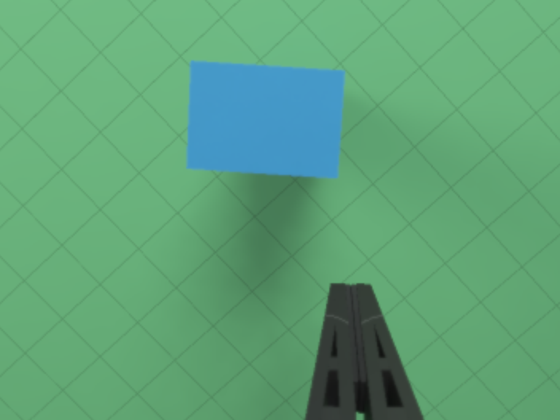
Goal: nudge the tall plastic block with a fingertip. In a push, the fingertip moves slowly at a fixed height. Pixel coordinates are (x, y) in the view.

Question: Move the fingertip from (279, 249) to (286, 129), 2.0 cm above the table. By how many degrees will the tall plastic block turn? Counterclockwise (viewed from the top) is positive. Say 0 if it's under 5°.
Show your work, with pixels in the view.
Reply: In the view, it goes mostly up.
The center of mass is at (281, 115). Projected to the push's height, it's at (287, 114).
The push's line passes through the center of mass.
Pushing up, through the center of mass, slides it with almost no turn.
Answer: 0
